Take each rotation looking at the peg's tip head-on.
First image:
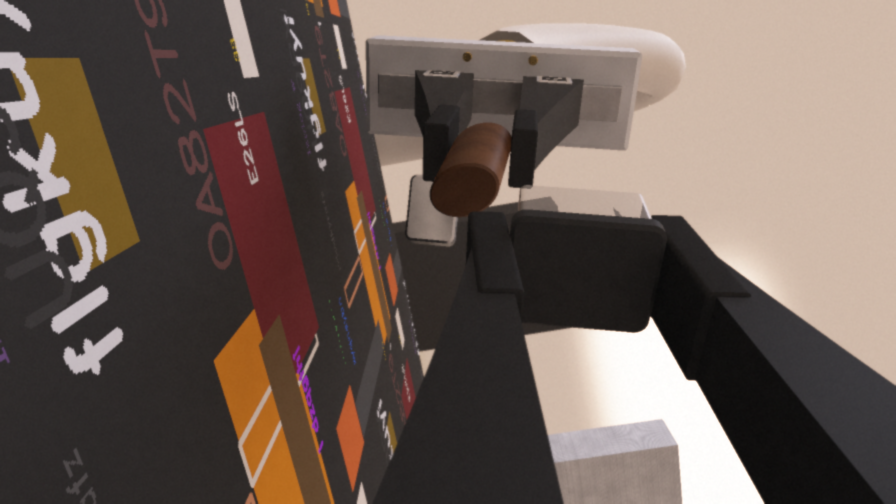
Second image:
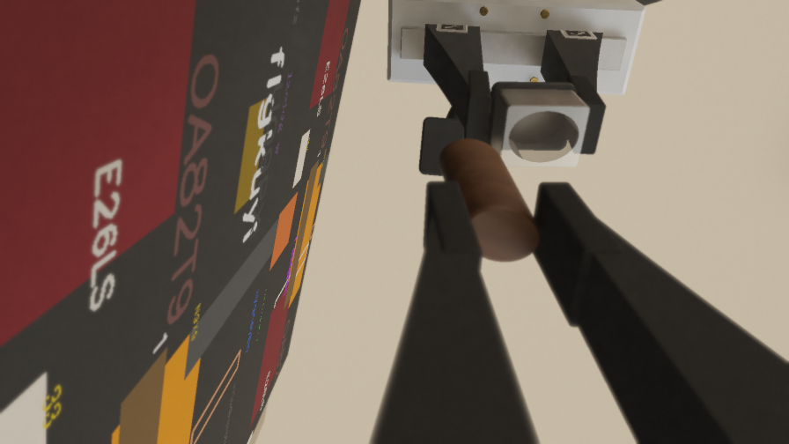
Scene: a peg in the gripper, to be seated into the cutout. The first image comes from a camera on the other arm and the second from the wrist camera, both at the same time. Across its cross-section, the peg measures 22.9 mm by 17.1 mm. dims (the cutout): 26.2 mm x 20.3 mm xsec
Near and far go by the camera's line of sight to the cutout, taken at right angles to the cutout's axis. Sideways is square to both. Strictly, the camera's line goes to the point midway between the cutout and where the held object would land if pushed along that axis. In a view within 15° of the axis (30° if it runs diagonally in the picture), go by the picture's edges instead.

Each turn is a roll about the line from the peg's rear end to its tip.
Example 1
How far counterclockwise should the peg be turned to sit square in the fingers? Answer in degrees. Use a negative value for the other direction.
-30
